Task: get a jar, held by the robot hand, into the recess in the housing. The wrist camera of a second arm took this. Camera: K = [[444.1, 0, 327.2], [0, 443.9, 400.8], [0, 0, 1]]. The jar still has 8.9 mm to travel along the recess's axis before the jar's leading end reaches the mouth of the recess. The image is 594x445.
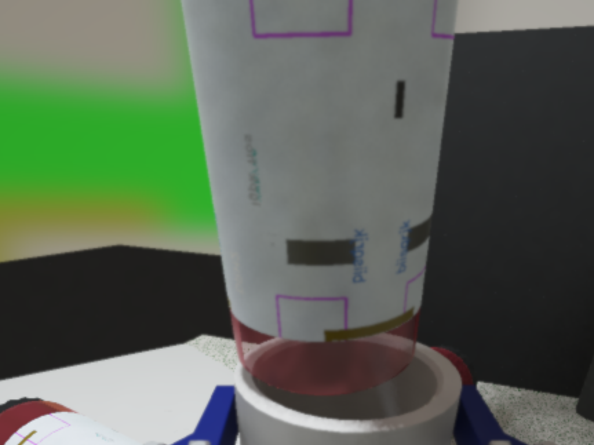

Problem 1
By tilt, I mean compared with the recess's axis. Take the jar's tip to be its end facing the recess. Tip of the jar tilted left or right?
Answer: Right
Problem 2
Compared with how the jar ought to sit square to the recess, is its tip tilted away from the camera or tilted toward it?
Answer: Away from the camera
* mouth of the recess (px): (347, 369)
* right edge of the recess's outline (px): (436, 372)
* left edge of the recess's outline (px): (258, 366)
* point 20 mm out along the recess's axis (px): (349, 319)
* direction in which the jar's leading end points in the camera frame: [0.01, 0.80, 0.60]
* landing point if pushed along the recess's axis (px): (325, 368)
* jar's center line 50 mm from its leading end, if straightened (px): (329, 200)
